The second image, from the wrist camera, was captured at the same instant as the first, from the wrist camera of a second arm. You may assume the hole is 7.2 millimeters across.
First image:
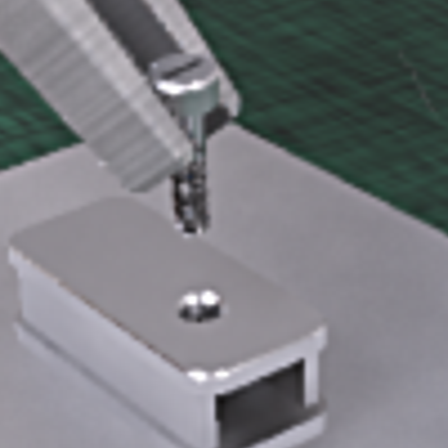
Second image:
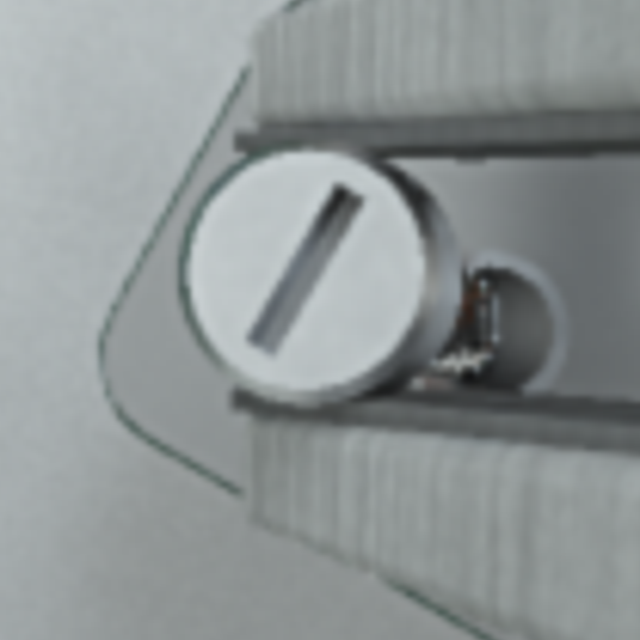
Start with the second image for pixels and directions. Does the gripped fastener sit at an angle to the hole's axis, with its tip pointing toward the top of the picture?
no
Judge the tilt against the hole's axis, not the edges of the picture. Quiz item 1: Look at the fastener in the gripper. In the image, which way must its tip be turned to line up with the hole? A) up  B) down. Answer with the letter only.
A
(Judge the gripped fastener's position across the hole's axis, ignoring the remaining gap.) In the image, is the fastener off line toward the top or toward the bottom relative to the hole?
Toward the top
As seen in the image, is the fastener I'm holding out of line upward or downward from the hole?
upward
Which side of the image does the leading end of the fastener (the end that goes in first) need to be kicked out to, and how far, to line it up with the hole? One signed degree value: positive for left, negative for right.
2°
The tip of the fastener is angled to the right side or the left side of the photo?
It is angled to the right side.
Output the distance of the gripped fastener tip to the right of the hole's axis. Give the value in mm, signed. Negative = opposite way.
0.4
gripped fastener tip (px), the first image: (192, 225)
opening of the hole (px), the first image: (200, 307)
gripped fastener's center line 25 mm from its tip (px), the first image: (184, 93)
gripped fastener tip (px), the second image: (443, 321)
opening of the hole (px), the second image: (486, 331)
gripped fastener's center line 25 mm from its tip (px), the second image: (328, 278)
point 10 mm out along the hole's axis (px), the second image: (456, 335)
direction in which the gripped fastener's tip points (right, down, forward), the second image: [0.22, 0.10, 0.97]
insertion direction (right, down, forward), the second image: [0.19, 0.01, 0.98]
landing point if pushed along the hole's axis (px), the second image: (494, 316)
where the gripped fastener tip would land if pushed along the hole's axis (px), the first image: (196, 309)
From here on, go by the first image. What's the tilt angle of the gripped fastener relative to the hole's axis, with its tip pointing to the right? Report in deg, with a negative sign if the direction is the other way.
1
